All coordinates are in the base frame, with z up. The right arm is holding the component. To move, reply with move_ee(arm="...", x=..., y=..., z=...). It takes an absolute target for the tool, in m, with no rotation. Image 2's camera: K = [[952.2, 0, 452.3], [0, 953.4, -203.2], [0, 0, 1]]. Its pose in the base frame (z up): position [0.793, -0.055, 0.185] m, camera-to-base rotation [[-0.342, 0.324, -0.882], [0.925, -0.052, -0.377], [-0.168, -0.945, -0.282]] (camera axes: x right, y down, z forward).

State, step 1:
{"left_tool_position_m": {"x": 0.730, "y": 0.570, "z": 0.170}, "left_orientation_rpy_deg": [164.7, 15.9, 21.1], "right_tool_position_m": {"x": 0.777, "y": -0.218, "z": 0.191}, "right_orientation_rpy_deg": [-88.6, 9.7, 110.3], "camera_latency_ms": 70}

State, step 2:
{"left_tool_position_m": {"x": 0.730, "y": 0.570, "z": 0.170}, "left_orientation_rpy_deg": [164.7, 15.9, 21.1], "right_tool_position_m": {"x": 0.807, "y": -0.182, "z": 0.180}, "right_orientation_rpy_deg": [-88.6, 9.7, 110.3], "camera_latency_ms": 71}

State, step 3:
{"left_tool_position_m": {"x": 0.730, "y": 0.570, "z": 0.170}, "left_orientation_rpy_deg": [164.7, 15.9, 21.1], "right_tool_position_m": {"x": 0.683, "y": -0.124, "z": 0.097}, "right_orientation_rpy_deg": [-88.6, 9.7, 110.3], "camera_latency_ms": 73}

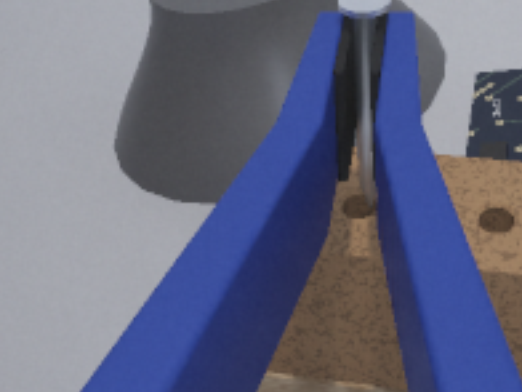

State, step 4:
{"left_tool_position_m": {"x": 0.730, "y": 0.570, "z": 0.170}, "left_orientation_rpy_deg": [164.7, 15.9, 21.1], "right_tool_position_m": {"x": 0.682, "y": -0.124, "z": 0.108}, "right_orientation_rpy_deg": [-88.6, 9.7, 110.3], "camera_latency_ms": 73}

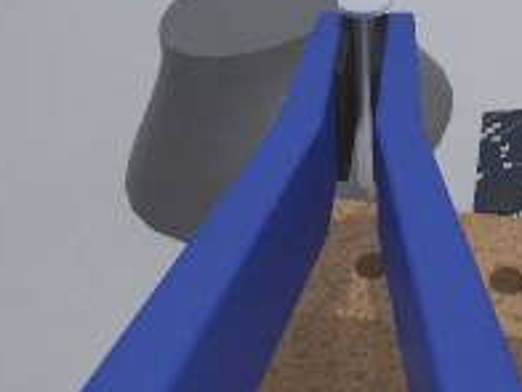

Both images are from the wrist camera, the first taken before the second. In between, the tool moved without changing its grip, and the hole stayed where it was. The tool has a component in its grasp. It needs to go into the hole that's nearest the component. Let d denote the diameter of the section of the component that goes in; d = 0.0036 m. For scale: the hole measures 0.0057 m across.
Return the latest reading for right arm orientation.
[-88.6, 9.7, 110.3]
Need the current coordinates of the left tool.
{"x": 0.730, "y": 0.570, "z": 0.170}
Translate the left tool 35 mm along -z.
move_ee(arm="left", x=0.730, y=0.570, z=0.135)
